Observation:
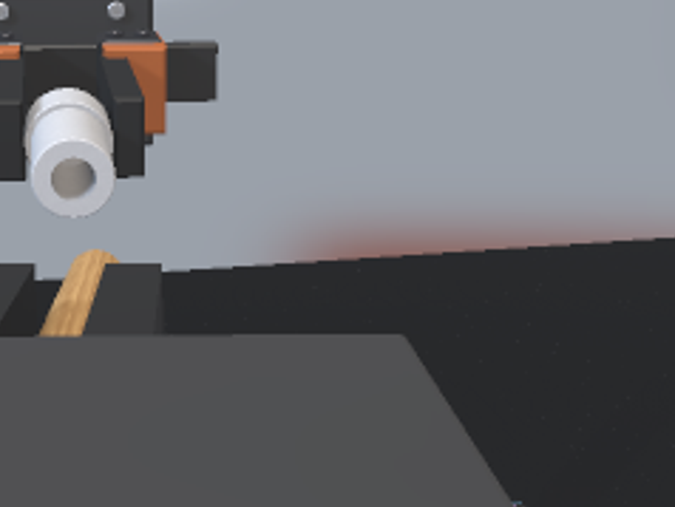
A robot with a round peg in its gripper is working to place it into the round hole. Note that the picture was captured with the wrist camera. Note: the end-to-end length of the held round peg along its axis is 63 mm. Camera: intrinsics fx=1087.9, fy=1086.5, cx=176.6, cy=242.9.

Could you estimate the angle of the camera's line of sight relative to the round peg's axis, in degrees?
15 deg
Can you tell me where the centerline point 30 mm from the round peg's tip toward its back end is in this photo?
(77, 330)
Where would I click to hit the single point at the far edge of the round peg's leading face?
(99, 303)
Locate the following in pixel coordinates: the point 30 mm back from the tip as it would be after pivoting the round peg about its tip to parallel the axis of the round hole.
(108, 359)
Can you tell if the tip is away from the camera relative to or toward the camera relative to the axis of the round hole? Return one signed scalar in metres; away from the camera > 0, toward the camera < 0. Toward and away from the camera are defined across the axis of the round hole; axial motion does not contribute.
-0.0008
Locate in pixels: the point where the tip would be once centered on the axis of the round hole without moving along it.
(86, 282)
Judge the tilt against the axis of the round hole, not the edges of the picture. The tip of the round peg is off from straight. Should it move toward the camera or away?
toward
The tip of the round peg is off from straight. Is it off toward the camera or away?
away
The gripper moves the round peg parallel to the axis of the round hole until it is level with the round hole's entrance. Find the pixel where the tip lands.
(81, 174)
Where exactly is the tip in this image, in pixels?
(96, 276)
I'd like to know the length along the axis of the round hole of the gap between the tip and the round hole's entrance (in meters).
0.0568 m
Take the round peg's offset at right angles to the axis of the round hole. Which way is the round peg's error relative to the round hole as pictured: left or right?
Right
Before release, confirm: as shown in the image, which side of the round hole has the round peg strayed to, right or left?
Right
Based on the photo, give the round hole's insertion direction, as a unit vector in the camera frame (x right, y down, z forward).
[-0.13, -0.35, 0.93]
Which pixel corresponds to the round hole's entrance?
(73, 179)
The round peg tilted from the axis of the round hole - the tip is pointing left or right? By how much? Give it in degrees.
right, 7 deg
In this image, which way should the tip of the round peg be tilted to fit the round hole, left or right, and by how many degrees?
Left, 7 degrees
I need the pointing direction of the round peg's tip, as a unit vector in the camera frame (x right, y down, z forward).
[0.01, -0.21, 0.98]
